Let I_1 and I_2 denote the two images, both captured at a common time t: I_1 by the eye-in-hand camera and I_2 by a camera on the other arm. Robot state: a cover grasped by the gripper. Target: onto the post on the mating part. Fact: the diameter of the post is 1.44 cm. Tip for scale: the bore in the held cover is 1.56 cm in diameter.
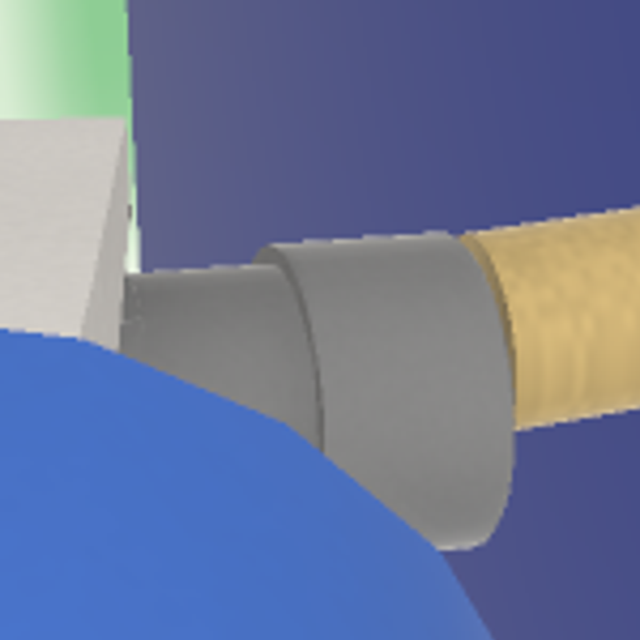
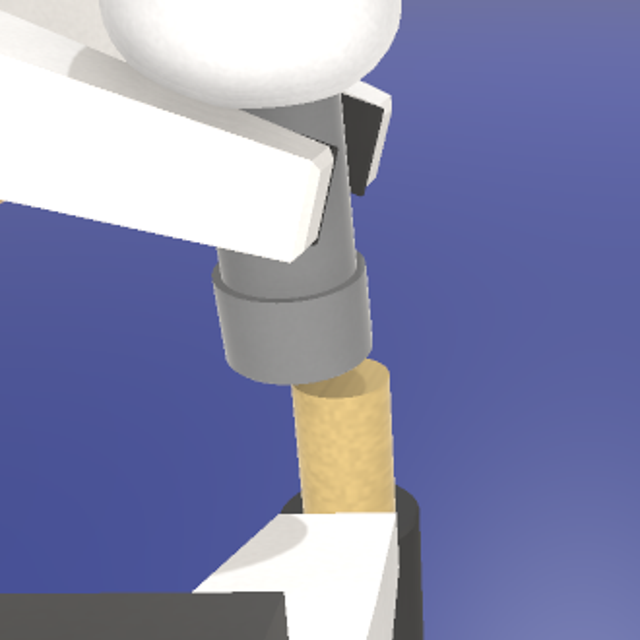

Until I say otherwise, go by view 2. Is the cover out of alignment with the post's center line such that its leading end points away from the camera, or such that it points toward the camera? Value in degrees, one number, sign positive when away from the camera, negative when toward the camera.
5

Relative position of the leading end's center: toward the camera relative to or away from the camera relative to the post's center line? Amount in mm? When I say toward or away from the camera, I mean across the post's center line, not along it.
away, 2.1 mm

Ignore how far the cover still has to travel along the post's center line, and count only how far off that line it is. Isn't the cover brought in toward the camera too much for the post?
No

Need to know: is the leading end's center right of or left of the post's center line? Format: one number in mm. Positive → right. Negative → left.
-5.5

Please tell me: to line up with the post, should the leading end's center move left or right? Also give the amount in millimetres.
right, 5.5 mm

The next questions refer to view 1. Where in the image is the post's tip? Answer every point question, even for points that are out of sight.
(480, 332)

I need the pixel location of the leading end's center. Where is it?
(456, 386)

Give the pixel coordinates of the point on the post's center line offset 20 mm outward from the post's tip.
(209, 377)

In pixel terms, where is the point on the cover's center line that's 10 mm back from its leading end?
(318, 400)

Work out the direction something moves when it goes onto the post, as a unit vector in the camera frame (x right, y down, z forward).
[0.96, -0.11, 0.26]

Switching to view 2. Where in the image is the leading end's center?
(300, 348)

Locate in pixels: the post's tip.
(340, 376)

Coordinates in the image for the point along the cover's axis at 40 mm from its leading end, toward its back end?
(263, 68)

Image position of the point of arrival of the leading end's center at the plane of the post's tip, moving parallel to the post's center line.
(302, 372)

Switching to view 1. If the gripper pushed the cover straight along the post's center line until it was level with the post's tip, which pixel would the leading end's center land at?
(509, 377)
